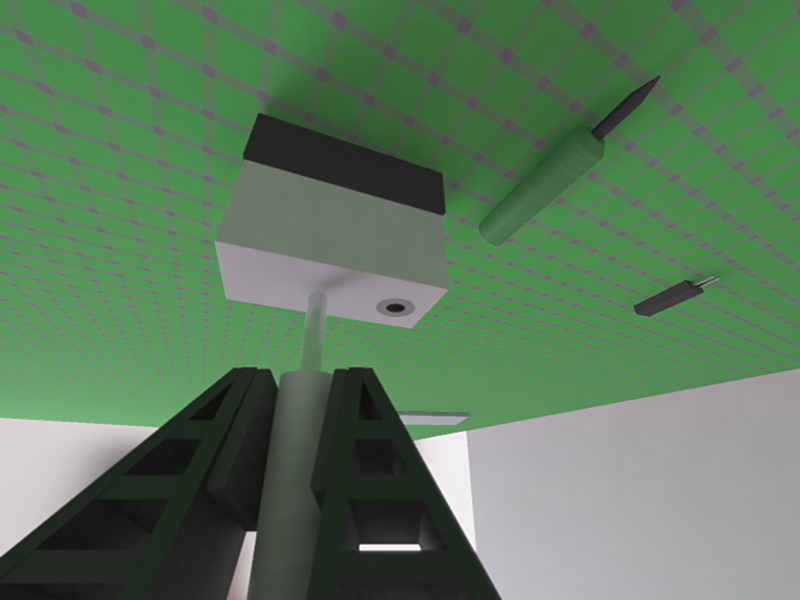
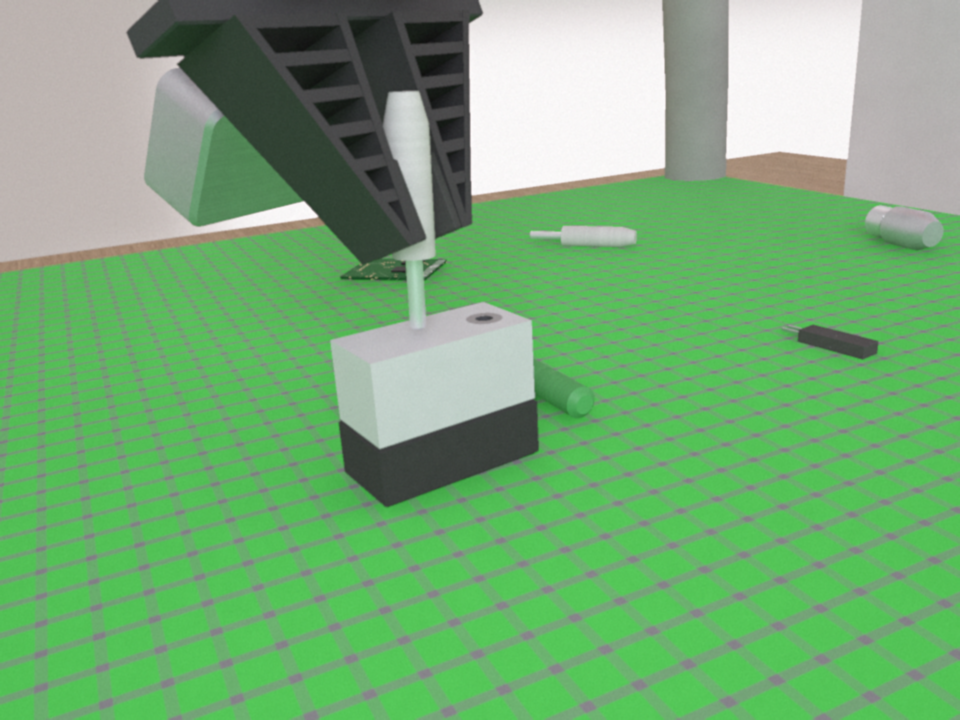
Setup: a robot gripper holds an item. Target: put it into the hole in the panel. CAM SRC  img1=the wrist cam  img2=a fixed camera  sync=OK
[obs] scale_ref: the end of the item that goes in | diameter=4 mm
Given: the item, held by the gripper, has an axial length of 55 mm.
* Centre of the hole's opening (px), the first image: [395, 308]
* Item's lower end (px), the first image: [318, 294]
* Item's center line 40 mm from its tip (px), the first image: [294, 521]
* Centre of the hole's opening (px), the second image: [484, 318]
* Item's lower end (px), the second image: [418, 328]
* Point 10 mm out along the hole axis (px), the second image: [481, 280]
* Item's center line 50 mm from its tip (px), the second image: [405, 116]
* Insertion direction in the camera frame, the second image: [0.06, 0.93, 0.36]
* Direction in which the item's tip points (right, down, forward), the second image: [0.04, 0.94, 0.33]
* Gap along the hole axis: 1.1 mm
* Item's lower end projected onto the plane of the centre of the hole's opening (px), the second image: [418, 332]
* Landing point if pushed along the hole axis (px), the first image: [318, 290]
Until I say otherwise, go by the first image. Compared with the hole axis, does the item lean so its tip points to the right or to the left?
Left
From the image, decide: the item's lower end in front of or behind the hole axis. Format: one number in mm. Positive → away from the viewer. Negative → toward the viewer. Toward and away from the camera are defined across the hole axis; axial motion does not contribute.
-5.5
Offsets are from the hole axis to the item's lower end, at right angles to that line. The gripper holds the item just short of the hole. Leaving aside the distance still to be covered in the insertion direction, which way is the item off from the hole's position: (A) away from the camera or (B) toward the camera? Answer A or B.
B
